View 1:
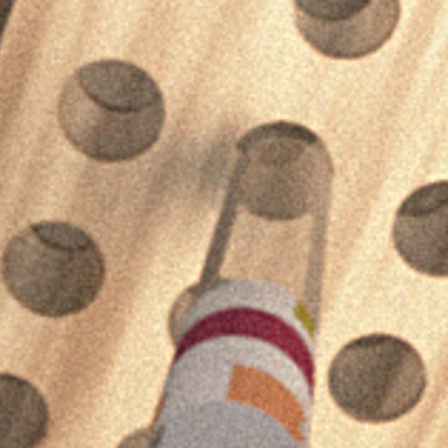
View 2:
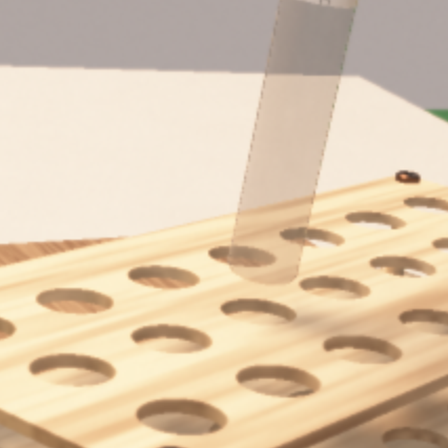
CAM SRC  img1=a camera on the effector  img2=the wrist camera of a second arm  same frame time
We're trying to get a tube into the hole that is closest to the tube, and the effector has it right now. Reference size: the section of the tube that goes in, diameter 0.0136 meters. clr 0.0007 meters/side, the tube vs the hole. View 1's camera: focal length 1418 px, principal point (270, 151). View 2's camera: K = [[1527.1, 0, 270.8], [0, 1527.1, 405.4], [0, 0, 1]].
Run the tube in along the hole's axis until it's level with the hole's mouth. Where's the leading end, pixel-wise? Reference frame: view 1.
(279, 164)
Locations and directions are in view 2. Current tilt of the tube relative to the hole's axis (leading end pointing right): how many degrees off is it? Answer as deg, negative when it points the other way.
-6
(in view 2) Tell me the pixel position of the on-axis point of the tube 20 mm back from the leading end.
(282, 173)
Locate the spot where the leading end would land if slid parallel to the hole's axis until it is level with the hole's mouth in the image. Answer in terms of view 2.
(257, 313)
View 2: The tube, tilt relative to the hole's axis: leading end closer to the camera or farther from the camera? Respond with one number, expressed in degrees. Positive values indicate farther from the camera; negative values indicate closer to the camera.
2
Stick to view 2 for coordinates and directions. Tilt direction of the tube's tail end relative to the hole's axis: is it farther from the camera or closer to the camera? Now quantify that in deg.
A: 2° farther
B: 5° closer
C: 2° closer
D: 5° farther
C
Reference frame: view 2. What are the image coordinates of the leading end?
(261, 272)
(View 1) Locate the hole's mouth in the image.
(280, 171)
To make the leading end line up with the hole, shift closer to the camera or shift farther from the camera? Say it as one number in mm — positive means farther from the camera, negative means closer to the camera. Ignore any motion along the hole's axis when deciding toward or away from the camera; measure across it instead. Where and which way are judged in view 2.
1.0
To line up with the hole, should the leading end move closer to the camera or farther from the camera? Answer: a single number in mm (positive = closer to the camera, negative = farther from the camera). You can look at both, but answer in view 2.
-1.0
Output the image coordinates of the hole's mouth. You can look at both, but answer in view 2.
(258, 311)
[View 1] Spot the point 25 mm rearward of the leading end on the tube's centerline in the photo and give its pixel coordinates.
(269, 246)
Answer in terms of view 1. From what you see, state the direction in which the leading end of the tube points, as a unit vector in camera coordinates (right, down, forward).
[0.07, -0.28, 0.96]
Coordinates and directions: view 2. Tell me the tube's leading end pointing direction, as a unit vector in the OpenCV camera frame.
[-0.20, 0.89, 0.42]
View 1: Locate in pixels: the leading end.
(282, 183)
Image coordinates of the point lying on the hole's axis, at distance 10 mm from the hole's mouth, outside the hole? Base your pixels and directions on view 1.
(283, 194)
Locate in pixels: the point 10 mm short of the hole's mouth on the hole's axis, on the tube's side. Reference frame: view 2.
(263, 262)
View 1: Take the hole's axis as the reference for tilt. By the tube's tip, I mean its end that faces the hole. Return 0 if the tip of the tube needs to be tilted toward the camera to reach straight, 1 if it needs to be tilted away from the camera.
0
